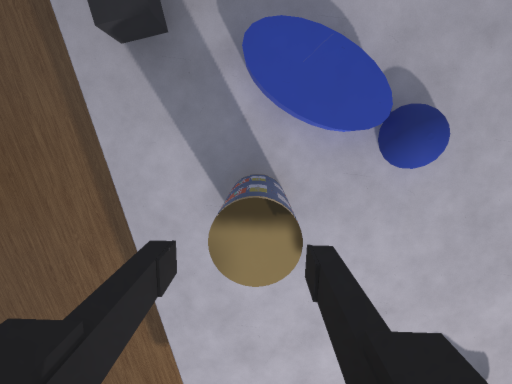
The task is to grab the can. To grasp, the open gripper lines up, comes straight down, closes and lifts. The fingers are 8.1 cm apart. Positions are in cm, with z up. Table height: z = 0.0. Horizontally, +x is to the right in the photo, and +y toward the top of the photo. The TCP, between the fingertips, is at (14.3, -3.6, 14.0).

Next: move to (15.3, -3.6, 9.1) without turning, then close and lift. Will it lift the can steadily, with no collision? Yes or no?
Yes

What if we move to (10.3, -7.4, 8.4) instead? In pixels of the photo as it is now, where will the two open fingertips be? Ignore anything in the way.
(155, 267) and (247, 270)

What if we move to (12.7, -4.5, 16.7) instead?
(132, 295) and (284, 300)
